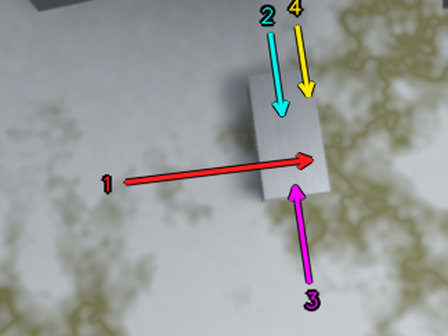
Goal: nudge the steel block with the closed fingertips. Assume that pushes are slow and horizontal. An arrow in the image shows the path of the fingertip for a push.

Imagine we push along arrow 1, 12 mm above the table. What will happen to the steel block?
It slides, and turns counterclockwise by about 40° (seen from above).
